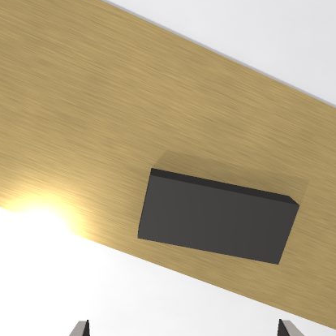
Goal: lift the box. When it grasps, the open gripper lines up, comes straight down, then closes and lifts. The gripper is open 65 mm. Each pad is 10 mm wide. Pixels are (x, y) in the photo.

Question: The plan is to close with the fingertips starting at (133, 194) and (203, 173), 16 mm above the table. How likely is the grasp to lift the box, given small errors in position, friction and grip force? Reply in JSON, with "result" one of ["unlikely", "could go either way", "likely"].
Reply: {"result": "unlikely"}
